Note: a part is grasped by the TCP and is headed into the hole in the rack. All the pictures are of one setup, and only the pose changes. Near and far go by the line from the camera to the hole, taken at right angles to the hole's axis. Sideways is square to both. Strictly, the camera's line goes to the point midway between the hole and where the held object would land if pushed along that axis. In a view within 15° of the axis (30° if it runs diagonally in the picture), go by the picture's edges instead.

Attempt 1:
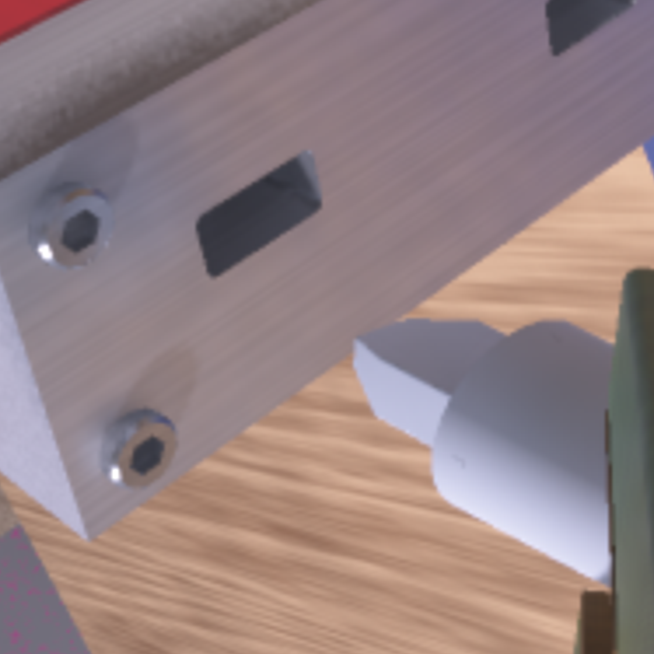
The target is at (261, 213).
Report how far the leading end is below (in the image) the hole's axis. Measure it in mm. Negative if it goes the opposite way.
3.8

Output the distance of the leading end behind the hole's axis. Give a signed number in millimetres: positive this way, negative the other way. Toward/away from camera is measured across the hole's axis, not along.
5.2

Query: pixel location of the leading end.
(380, 342)

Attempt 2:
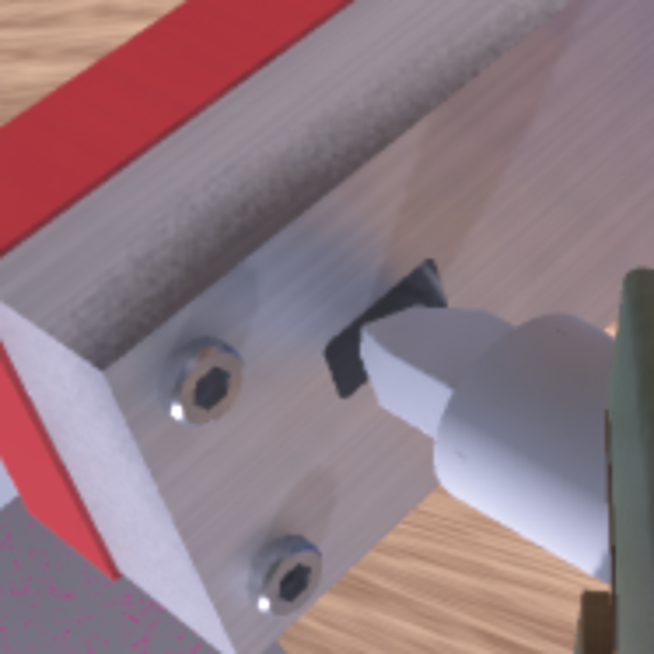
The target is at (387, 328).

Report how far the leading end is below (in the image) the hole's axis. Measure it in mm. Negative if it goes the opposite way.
0.1

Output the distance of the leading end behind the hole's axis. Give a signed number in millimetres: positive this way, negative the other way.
-0.1

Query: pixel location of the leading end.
(387, 330)

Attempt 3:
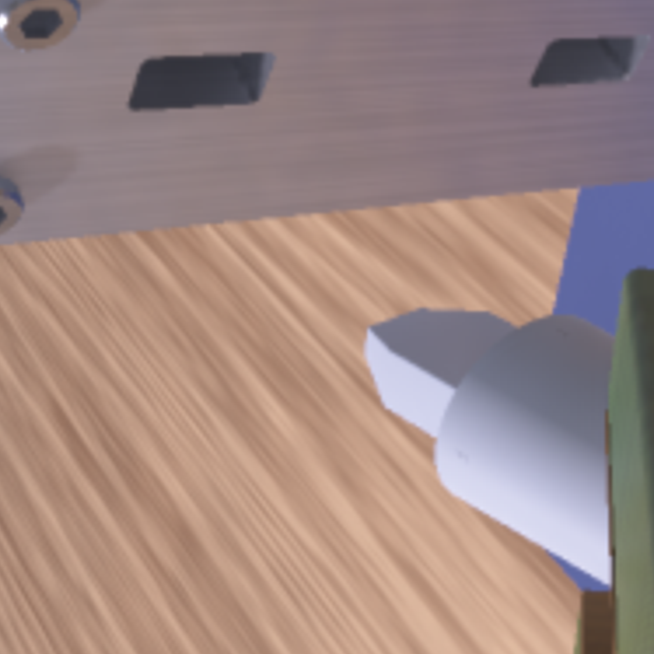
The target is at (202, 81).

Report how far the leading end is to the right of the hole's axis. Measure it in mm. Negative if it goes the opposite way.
4.9

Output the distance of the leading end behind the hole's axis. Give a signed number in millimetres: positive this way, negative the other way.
5.2

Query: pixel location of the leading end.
(393, 331)

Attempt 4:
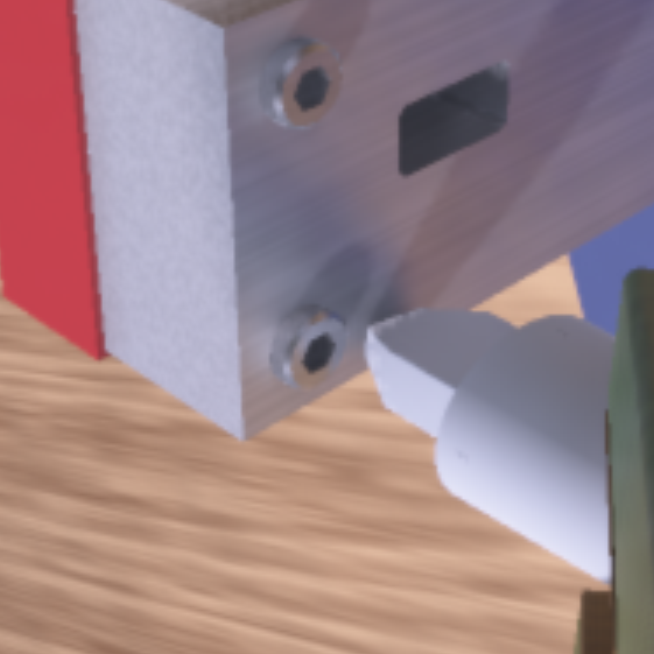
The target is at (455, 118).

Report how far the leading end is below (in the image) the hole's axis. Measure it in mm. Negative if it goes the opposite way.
15.7

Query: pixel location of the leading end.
(393, 331)
